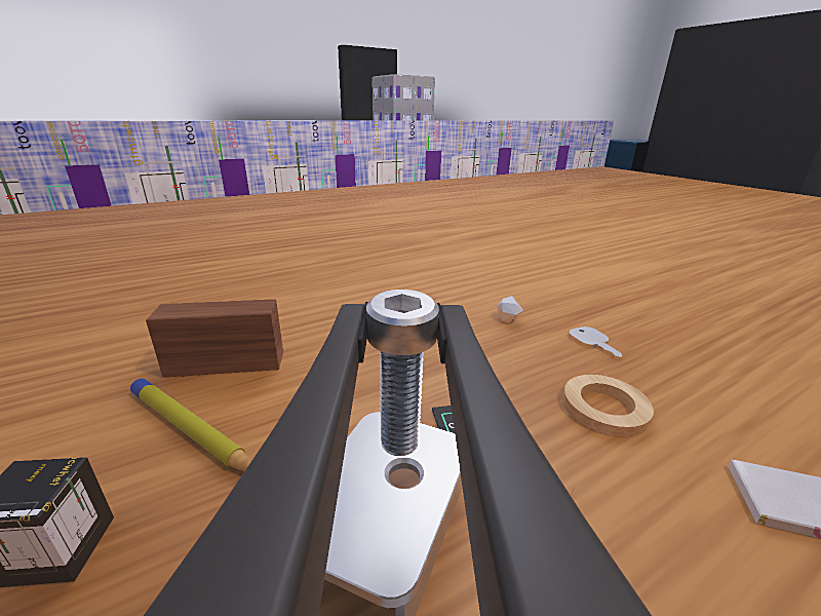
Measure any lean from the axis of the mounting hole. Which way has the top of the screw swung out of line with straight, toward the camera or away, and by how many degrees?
Toward the camera, 2°
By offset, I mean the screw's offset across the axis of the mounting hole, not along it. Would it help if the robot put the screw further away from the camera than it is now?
Yes
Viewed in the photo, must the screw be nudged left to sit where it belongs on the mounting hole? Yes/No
No
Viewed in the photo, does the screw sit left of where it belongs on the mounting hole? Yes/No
Yes
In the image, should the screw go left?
No
